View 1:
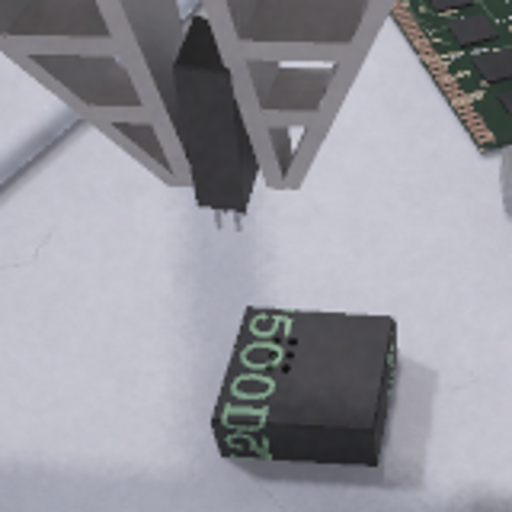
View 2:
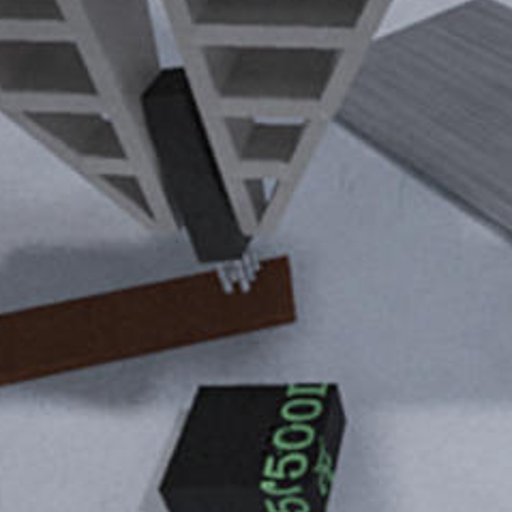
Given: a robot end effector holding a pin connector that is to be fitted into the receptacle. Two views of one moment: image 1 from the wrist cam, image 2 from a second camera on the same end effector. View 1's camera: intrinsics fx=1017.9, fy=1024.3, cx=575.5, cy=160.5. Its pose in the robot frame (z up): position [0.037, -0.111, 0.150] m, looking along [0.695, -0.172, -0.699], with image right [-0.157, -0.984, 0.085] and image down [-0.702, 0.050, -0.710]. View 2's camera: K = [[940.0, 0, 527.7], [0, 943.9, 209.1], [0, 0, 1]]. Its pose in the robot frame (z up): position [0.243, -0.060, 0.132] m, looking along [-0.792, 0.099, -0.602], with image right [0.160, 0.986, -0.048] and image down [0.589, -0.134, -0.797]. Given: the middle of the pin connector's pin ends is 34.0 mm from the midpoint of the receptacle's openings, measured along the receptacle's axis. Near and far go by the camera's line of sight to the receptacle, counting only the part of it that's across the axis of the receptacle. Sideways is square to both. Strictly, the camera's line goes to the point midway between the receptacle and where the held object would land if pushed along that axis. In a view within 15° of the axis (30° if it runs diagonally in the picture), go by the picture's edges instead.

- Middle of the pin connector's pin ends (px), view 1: [234, 212]
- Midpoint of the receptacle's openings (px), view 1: [281, 354]
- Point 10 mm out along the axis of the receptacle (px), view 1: [273, 316]
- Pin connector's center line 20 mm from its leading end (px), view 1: [220, 111]
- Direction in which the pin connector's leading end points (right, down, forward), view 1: [-0.17, 0.64, 0.75]
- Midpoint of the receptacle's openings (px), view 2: [275, 439]
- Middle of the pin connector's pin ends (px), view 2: [242, 279]
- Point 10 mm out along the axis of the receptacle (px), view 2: [262, 397]
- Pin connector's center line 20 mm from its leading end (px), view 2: [198, 157]
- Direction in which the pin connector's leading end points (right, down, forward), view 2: [0.13, 0.84, 0.53]
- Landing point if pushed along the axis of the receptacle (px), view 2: [290, 434]
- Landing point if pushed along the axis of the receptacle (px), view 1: [266, 358]
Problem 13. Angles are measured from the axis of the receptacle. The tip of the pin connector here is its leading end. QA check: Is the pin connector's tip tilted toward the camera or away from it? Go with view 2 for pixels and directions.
The tip is tilted 6° toward the camera.
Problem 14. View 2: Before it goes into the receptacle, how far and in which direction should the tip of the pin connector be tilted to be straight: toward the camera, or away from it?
6° away from the camera
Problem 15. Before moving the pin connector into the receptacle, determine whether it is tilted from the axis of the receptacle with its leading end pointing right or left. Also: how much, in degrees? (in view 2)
2 degrees right
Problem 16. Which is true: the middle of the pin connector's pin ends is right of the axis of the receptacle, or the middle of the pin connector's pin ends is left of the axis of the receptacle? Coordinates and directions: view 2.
Right
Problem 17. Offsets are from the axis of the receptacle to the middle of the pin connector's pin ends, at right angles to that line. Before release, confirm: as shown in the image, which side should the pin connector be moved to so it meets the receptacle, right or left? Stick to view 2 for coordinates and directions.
Left
